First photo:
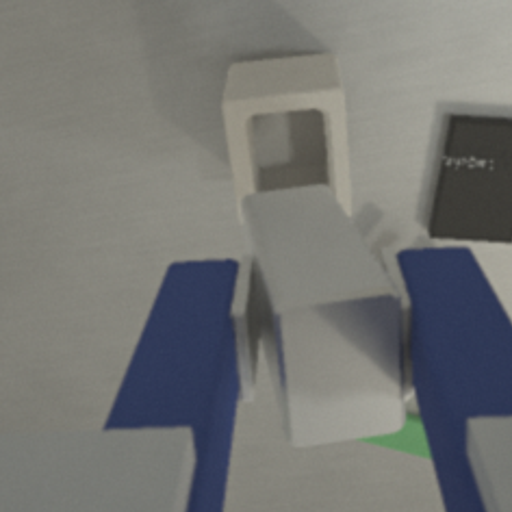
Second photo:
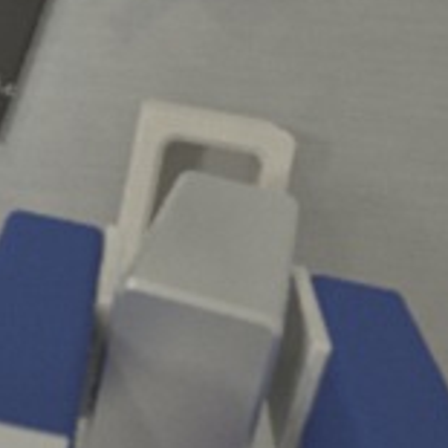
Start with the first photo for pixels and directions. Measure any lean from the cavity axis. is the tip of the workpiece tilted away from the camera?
yes

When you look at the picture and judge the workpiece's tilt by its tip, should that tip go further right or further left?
The tip should go further right.

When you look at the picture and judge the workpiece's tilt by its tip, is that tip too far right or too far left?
The tip is too far left.

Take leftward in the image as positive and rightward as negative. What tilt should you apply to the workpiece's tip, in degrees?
-9.2°
